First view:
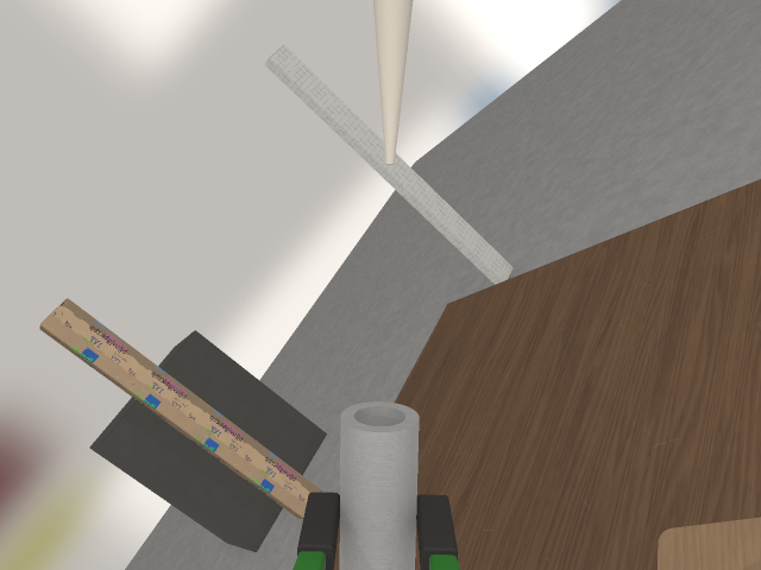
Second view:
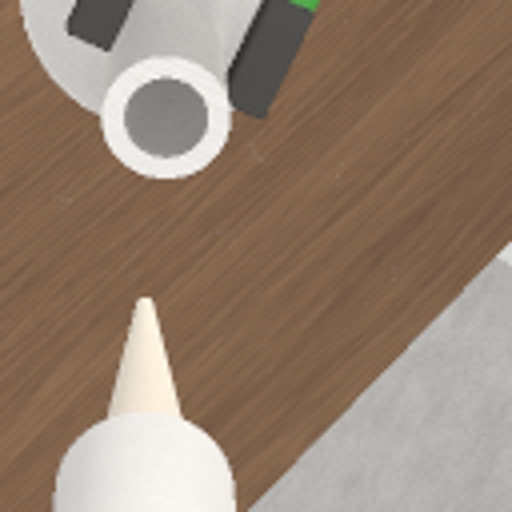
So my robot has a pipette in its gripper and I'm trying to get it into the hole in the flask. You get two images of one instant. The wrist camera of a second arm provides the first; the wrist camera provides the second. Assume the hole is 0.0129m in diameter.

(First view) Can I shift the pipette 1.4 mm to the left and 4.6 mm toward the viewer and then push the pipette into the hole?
Yes. It's already straight, so go ahead.
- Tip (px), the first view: (390, 164)
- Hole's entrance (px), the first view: (379, 415)
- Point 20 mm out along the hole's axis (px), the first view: (381, 338)
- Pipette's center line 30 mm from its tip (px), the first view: (392, 33)
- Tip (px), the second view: (144, 305)
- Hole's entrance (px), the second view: (166, 118)
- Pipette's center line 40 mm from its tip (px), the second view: (144, 465)
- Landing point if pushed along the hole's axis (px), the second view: (144, 140)
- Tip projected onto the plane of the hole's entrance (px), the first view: (385, 409)
